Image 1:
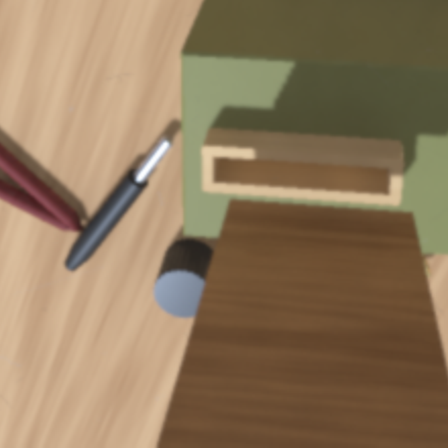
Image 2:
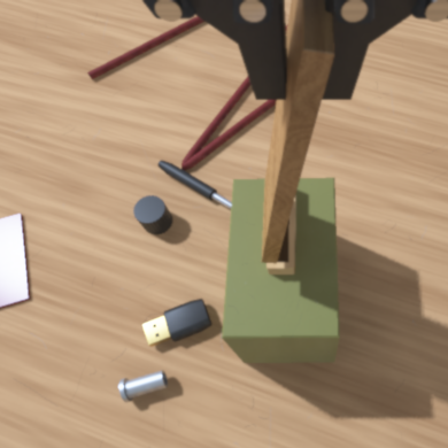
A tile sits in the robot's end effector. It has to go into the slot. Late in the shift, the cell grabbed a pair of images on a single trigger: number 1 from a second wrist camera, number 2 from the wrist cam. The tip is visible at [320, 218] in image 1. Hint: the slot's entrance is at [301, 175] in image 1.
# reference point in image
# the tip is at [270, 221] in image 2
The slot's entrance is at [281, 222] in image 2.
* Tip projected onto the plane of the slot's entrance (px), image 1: [320, 192]
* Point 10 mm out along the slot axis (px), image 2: [279, 210]
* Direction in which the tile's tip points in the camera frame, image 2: [-0.16, 0.37, 0.91]
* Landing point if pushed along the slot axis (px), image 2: [272, 231]
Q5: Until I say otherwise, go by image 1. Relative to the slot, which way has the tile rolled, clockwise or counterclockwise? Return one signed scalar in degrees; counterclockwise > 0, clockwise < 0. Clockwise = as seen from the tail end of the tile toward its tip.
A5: 0.0
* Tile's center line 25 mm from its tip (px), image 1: [317, 288]
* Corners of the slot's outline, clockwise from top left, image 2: [274, 184], [289, 184], [288, 262], [272, 262]
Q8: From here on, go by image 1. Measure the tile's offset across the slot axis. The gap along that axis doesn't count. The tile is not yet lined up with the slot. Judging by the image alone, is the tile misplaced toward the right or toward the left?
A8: Toward the right
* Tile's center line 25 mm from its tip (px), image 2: [277, 186]
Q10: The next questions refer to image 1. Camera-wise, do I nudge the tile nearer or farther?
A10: nearer
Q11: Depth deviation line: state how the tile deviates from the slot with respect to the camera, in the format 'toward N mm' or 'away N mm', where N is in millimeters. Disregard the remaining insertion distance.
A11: away 3.6 mm
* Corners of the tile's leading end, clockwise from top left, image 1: [229, 198], [413, 211], [411, 239], [228, 225]
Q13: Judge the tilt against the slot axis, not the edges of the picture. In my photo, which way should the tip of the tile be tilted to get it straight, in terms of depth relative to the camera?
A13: Toward the camera
